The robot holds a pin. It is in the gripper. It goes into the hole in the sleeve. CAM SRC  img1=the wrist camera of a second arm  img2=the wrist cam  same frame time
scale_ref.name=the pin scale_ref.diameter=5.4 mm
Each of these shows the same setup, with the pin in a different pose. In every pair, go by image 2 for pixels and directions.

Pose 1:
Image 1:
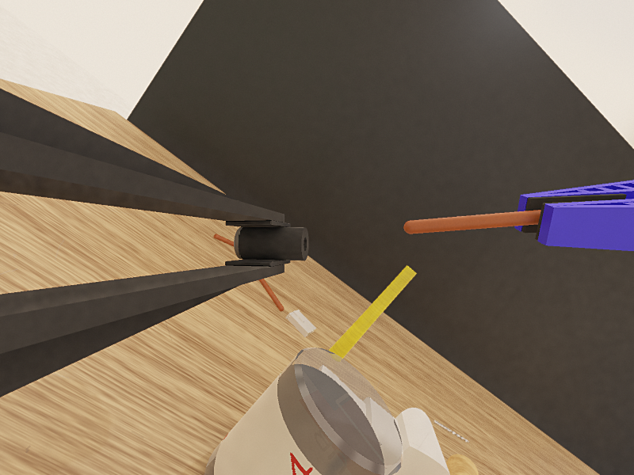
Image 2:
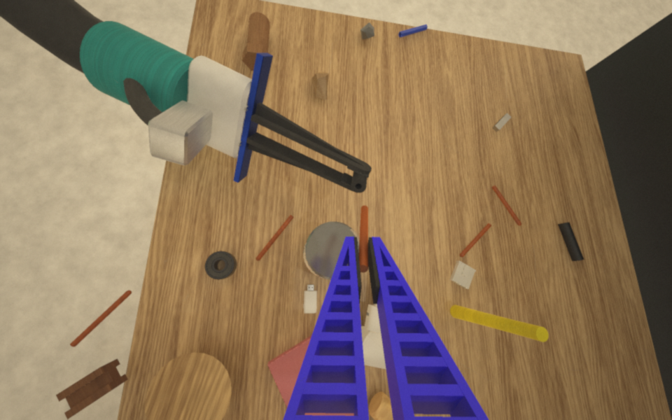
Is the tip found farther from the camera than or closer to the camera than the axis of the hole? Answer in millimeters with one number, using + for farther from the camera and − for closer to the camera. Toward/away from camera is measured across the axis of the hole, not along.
-5.2
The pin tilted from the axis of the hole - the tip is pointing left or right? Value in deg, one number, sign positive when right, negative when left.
-1
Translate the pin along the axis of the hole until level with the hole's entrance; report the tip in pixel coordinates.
(366,181)

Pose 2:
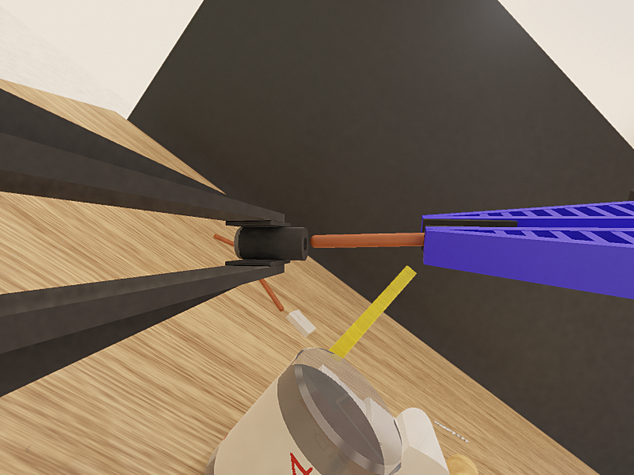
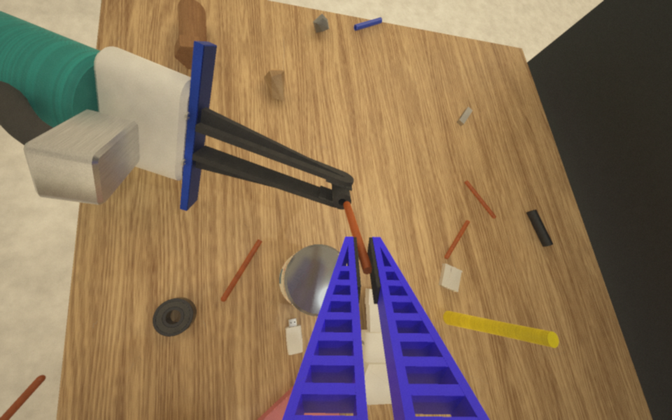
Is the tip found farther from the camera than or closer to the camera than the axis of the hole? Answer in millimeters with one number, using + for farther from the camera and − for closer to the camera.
0.5
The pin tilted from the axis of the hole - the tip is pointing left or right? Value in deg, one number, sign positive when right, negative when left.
-5
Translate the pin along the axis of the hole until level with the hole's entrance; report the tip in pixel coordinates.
(346,202)

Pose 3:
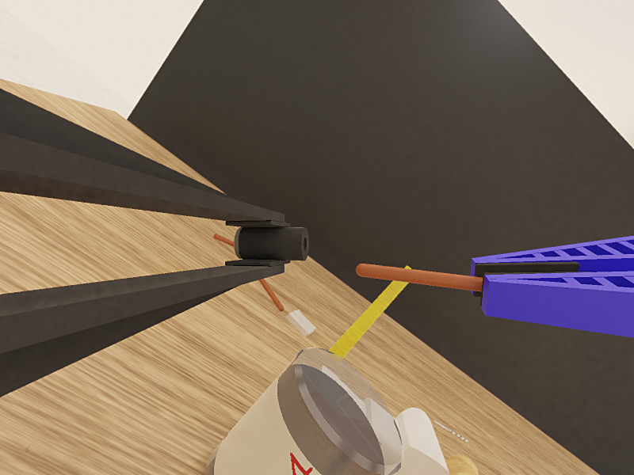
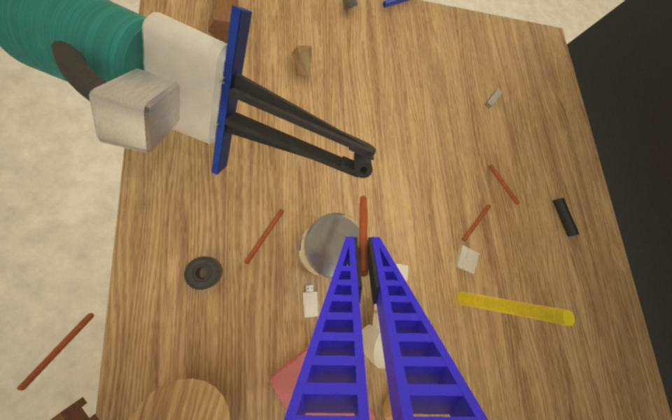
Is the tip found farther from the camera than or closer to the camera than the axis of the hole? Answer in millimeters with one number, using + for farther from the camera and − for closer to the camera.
10.4
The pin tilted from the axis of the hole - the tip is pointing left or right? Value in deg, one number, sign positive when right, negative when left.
4
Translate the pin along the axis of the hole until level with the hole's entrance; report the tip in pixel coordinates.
(362,182)
